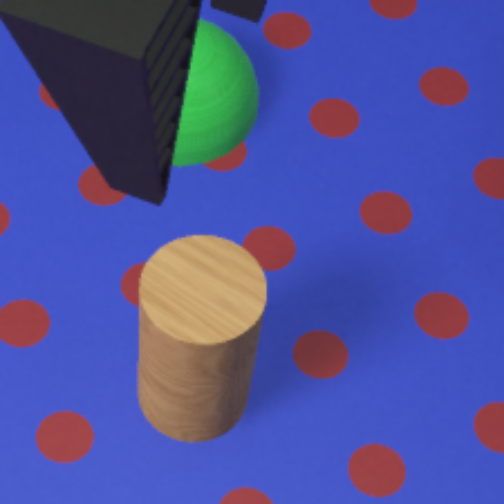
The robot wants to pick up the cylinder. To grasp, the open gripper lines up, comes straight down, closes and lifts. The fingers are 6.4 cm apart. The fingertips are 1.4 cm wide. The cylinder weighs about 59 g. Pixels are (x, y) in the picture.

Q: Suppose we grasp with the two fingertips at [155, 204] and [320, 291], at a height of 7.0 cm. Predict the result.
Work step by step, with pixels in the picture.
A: Way in: clear.
The fingers overlap it by 0.3 cm from their tips.
They meet a corner or a slope.
That's too steep for friction to hold.
Answer: It slips out as the fingers close.
